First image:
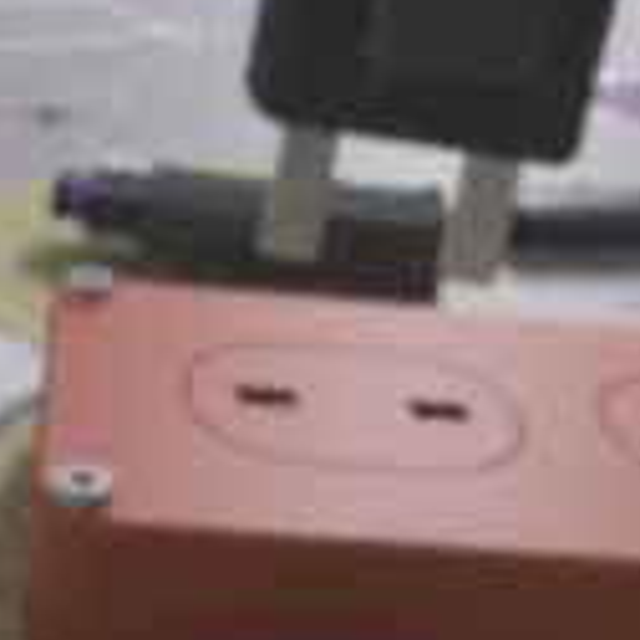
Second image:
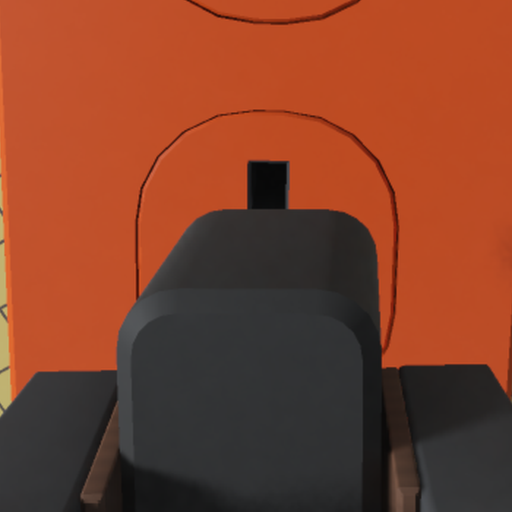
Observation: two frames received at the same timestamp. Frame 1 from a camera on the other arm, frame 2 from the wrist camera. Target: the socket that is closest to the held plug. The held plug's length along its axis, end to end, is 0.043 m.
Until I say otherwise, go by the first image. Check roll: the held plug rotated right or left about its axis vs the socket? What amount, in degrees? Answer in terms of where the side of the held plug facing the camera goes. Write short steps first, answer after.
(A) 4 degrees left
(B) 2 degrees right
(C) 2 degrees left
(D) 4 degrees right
Across its tip, its midline runs from x=260, y=251 to x=490, y=284
Matched to the socket, that would run from x=260, y=250 to x=490, y=285
So it's rolled about 2° right
Answer: B
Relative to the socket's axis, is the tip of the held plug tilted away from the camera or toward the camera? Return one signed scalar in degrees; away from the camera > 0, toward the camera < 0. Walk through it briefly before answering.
If it were straight, the held plug would be seen about 70° from end-on
It's seen about 73° from end-on
Its back end leans 73 - 70 = 3° away from the camera, so its tip points toward the camera
Answer: -3
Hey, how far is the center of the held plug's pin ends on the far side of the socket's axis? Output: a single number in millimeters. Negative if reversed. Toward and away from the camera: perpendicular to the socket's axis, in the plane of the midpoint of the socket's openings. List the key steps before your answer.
The first image: tip at x=376, y=268, socket at x=353, y=403
The second image: tip at x=293, y=336, socket at x=267, y=269
Let g be the gap along the axis, d the offset away from the first image's camera, and s the offset to the right in the first image
s ≈ 0.2 mm
In the first image it looks 16.2 mm out along the axis: 0.91 g + 0.42 d = 16.2
In the second image it looks 3.8 mm across the axis (right is positive): -0.99 d + 0.1 s = 3.8
Solving: g = 19.6 mm, d = -3.8 mm
Answer: -3.8
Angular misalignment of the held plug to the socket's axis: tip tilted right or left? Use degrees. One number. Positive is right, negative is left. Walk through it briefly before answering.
Tip at x=376, y=268
20 mm back along its center line: x=411, y=104
If it were straight, that would be at x=403, y=105
The difference has a component of 8.5 px right
At about 8.73 px/mm, that's 8.5 / 8.73 = 1.0 mm
Its back end leans asin(1.0 / 20) = 3° that way, so its tip points left
Answer: -3
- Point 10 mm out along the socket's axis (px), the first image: x=365, y=330
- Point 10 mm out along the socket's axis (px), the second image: x=263, y=298
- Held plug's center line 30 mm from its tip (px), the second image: x=267, y=467
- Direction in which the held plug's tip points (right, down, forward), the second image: [0.01, -0.14, 0.99]
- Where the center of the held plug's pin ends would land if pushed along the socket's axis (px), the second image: x=295, y=273
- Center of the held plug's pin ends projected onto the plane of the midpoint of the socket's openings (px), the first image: x=352, y=416
